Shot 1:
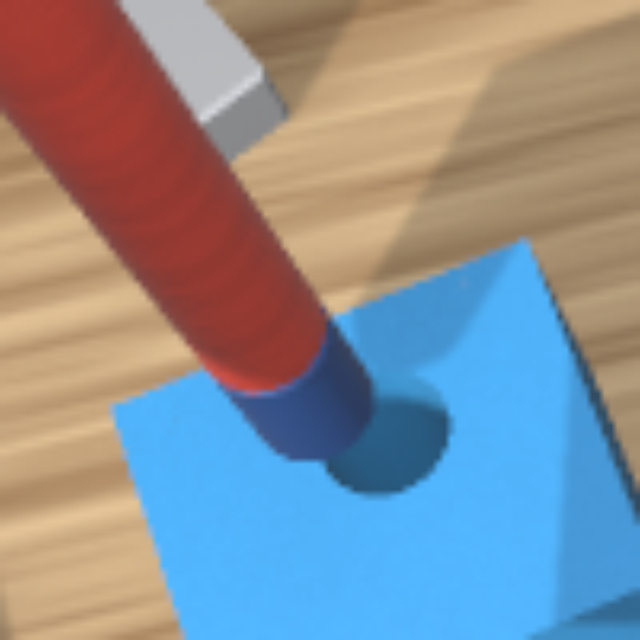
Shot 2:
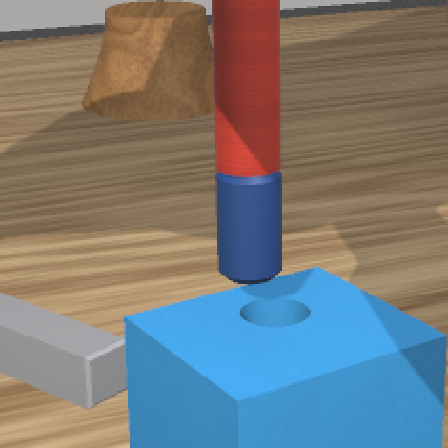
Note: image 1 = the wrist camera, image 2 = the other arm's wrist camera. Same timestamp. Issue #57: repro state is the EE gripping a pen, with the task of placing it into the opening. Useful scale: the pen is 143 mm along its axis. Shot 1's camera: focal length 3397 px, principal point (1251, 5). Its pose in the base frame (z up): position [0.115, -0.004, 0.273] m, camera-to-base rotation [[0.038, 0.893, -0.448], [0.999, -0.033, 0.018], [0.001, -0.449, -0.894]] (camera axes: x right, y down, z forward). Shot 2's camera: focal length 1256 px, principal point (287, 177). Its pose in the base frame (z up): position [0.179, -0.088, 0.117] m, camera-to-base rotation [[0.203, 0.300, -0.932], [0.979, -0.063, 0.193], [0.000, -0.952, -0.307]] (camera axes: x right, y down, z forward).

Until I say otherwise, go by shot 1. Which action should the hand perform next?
Shift the pen 3.1 mm right. Then guide it straight in.
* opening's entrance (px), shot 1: (384, 433)
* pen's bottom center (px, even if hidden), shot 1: (318, 409)
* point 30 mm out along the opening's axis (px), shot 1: (271, 266)
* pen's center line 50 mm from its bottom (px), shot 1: (86, 92)
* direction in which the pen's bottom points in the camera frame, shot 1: [0.01, 0.45, 0.89]
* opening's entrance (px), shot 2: (275, 312)
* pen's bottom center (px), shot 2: (250, 275)
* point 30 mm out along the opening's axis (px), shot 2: (274, 83)
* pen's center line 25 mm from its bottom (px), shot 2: (247, 81)
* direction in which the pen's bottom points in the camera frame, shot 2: [0.01, 0.95, 0.31]
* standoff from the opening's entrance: 5.4 mm
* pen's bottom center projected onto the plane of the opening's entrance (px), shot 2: (250, 314)
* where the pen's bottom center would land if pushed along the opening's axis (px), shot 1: (337, 436)

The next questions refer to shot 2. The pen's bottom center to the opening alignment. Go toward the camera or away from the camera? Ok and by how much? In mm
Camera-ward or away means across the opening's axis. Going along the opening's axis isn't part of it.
away, 0.7 mm
